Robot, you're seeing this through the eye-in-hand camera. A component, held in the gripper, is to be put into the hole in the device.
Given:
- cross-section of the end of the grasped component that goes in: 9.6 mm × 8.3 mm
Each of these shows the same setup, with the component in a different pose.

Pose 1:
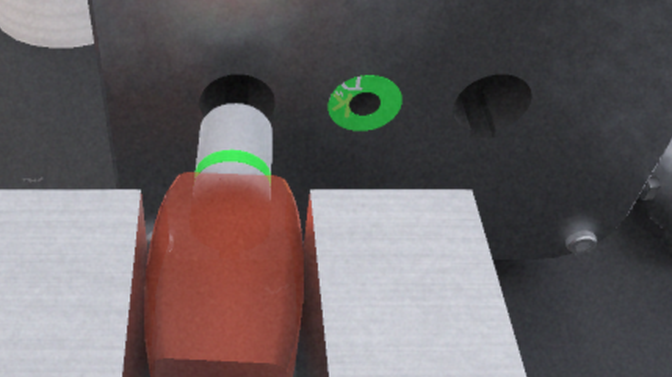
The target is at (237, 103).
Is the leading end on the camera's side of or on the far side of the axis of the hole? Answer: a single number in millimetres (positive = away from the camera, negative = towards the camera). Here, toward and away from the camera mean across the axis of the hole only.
-2.6
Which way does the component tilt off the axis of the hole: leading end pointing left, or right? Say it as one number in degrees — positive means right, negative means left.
3
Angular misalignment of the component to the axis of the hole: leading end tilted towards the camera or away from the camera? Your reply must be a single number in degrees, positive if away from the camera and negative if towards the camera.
0
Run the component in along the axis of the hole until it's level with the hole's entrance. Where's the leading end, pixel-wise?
(235, 88)
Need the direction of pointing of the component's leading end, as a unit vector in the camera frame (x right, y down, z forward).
[0.06, -0.73, 0.68]

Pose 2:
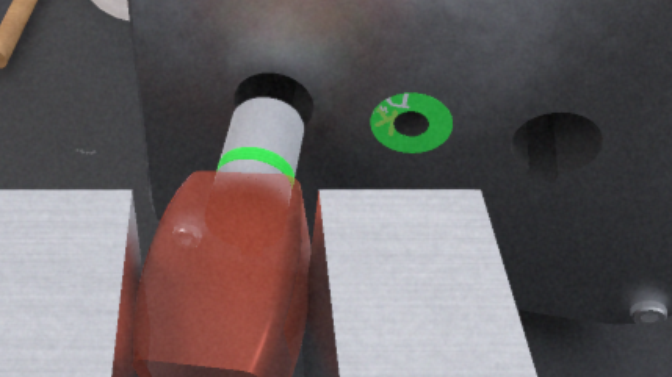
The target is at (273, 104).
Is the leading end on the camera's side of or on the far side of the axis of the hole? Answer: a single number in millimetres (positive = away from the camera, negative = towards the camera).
0.0
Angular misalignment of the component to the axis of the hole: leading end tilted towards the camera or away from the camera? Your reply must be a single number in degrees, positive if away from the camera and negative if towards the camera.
-3
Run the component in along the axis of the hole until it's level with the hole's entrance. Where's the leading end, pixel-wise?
(273, 104)
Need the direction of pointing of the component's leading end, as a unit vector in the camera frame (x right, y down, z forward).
[0.21, -0.77, 0.61]

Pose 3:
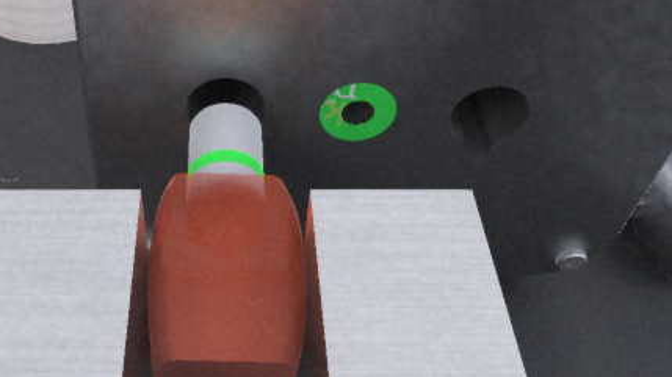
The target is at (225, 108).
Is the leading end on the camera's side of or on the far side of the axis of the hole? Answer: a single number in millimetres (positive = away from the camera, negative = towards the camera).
-0.2
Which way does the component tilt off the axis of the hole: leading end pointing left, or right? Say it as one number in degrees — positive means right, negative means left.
0
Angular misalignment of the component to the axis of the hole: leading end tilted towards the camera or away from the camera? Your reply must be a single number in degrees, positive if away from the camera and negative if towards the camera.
0
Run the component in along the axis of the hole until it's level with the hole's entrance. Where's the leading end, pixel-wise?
(225, 107)
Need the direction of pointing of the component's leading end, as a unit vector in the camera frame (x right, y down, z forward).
[0.00, -0.74, 0.68]

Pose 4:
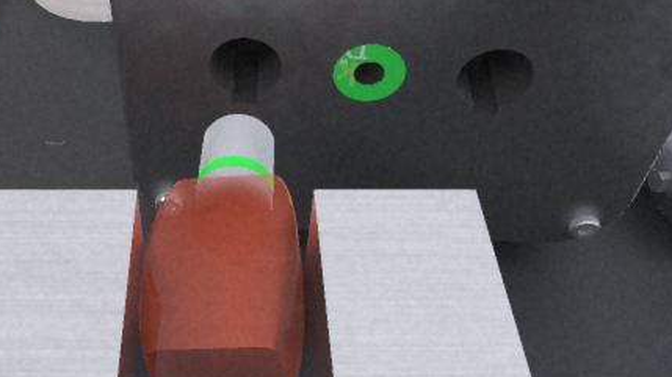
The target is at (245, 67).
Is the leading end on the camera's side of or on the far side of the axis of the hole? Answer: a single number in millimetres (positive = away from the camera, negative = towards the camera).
0.0
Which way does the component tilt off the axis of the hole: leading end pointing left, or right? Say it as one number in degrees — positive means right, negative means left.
0
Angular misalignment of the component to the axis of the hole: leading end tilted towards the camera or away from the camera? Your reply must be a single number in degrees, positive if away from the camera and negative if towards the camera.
5
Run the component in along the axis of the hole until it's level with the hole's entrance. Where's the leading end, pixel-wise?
(245, 67)
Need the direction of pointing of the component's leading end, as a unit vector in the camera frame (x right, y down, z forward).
[0.07, -0.67, 0.74]

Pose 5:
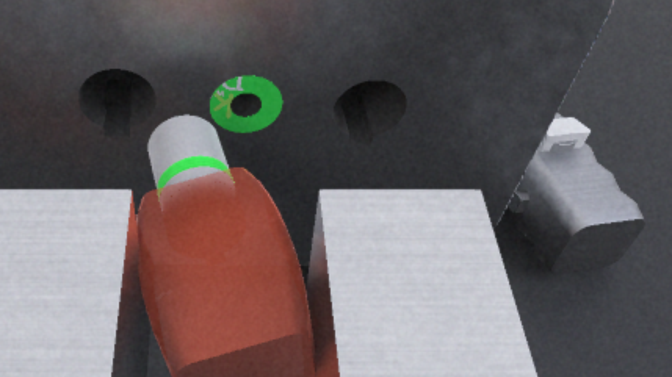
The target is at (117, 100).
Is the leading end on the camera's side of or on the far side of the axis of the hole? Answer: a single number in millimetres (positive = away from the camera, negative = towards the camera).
0.2
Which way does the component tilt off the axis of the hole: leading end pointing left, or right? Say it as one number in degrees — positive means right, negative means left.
-8
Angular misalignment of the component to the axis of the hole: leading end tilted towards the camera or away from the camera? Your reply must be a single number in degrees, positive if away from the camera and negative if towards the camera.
4
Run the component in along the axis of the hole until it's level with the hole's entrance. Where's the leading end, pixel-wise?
(181, 102)
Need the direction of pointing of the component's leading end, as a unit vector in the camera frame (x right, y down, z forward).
[-0.21, -0.66, 0.72]

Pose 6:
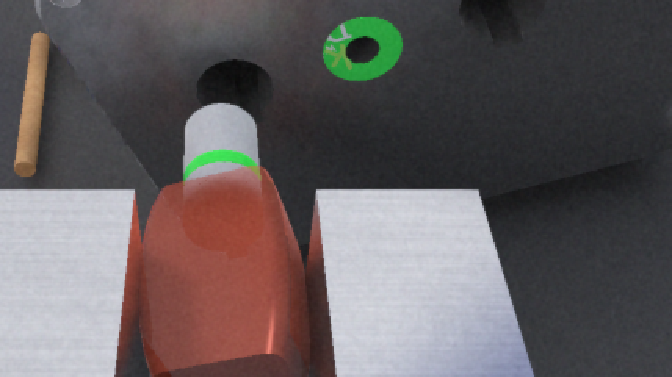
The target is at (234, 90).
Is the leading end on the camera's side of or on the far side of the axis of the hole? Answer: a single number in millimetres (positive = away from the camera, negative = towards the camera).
0.1
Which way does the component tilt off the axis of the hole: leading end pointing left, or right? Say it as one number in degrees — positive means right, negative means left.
-1
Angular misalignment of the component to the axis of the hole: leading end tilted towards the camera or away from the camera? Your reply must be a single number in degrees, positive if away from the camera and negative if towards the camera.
0
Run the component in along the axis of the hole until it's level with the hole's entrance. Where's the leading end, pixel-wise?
(220, 91)
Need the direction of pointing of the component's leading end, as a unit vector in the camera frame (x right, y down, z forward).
[-0.03, -0.74, 0.68]

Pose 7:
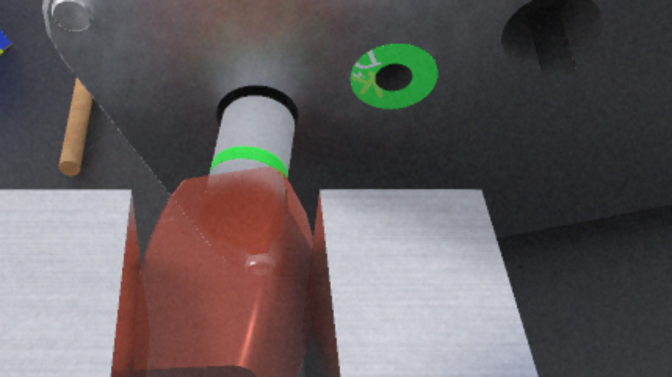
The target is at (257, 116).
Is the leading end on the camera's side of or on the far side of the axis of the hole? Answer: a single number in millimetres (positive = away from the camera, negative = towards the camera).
0.2
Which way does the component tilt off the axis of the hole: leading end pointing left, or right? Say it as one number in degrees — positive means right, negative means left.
5
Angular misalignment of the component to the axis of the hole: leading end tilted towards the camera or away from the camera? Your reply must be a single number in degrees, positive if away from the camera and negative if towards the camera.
-2
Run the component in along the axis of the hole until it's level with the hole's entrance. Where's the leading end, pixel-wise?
(259, 117)
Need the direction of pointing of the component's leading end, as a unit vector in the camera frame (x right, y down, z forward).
[0.16, -0.78, 0.61]

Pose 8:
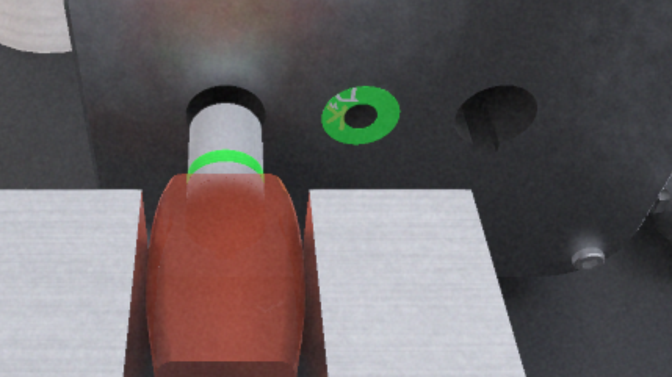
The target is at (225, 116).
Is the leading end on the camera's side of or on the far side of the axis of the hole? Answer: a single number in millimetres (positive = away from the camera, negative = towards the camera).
0.0
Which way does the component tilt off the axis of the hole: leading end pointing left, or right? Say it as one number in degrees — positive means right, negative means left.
0
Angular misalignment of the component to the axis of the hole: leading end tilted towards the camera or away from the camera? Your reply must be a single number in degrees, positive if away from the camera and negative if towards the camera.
0
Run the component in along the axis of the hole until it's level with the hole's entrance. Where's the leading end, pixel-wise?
(225, 116)
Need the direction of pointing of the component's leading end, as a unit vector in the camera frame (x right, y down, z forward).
[0.00, -0.74, 0.68]
